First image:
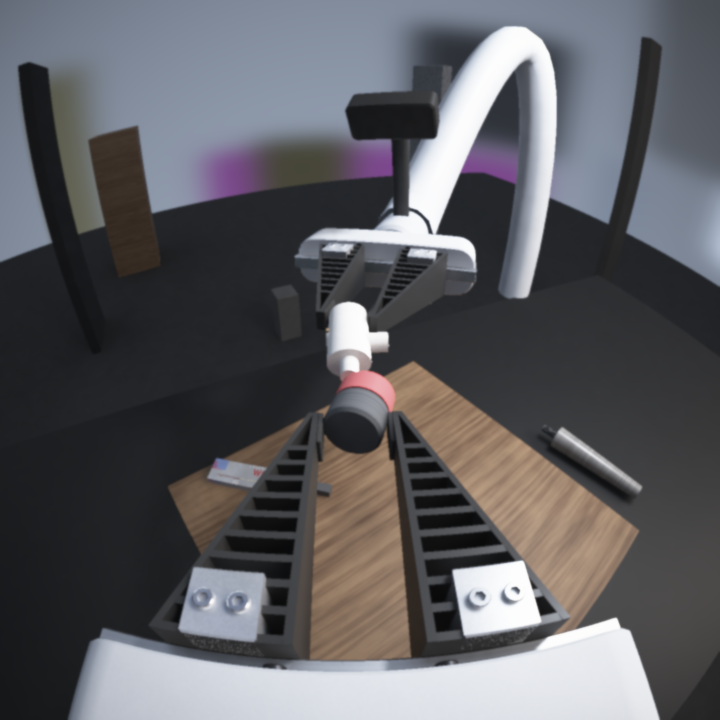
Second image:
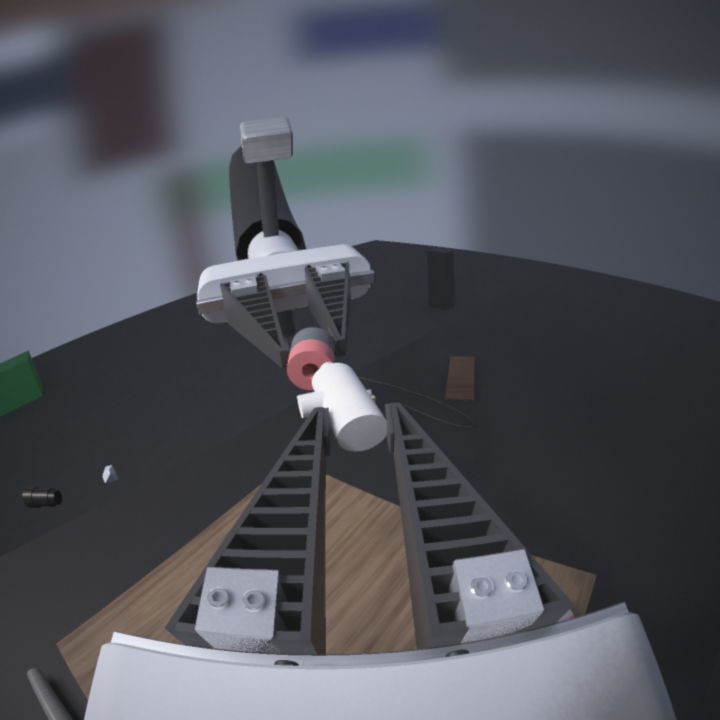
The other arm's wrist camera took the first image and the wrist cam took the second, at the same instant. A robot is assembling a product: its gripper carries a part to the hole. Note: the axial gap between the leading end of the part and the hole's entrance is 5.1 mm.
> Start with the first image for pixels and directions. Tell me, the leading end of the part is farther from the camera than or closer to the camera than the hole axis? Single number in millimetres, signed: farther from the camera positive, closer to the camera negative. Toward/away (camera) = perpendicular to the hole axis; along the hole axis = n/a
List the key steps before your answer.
The first image: tip at (349, 377), hole at (367, 394)
The second image: tip at (328, 369), hole at (310, 371)
Let g be the gap along the axis, d the offset away from the first image's camera, and s the offset to the right in the first image
s ≈ -9.4 mm
In the first image it looks 3.9 mm out along the axis: 0.63 g - 0.78 d - 0.04 s = 3.9
In the second image it looks -1.5 mm out along the axis: 0.57 g + 0.71 d + 0.43 s = -1.5
Solving: g = 5.0 mm, d = -0.5 mm
Final answer: -0.5
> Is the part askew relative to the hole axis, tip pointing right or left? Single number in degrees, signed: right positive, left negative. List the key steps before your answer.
Tip at (349, 377)
30 mm back along its center line: (348, 337)
If it were straight, that would be at (366, 342)
The difference has a component of 18.6 px left
At about 2.12 px/mm, that's 18.6 / 2.12 = 8.8 mm
Its rear end leans asin(8.8 / 30) = 17° that way, so its tip points right
Final answer: 17
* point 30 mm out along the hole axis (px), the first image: (382, 356)
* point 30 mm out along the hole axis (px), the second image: (306, 412)
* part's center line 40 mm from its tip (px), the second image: (355, 418)
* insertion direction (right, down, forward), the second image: [-0.04, -0.54, 0.84]
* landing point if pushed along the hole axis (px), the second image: (328, 363)
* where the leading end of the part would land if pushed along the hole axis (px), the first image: (346, 384)
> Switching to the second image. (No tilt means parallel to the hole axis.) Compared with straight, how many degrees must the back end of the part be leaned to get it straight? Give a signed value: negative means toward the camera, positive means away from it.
+7°
